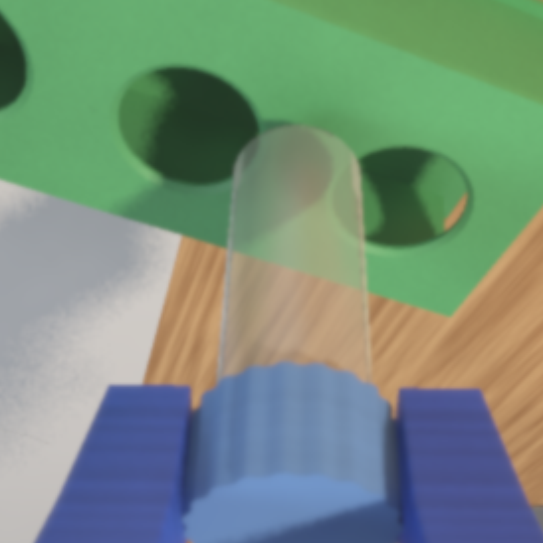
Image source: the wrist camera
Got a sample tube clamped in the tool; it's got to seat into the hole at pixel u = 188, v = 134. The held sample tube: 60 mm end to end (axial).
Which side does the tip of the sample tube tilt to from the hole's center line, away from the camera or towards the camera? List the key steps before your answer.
If it were straight, the sample tube would be seen about 41° from end-on
It's seen about 37° from end-on
Its tail end leans 41 - 37 = 4° towards the camera, so its tip points away from the camera
Answer: away
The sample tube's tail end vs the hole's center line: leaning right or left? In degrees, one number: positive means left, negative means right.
-3
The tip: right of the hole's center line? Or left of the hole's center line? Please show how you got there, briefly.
Tip at (297, 176), hole at (188, 134)
Gap along the axis ≈ 5.5 mm
Pushed straight in, it lands at (299, 151)
Its miss has a component of 112.8 px right
Scale that way ≈ 6.56 px/mm
Offset = 112.8 / 6.56 = 17.2 mm
Answer: right
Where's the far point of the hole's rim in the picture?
(183, 188)
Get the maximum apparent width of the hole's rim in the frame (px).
146 px
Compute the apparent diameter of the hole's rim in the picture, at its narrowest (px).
114 px
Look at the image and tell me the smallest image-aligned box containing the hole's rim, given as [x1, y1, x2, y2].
[116, 70, 259, 189]
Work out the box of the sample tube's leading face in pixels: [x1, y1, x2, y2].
[240, 127, 353, 219]
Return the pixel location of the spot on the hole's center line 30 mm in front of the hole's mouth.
(155, 281)
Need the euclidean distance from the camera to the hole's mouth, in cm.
13.4 cm
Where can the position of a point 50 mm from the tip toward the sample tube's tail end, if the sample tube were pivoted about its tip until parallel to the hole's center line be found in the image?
(264, 464)
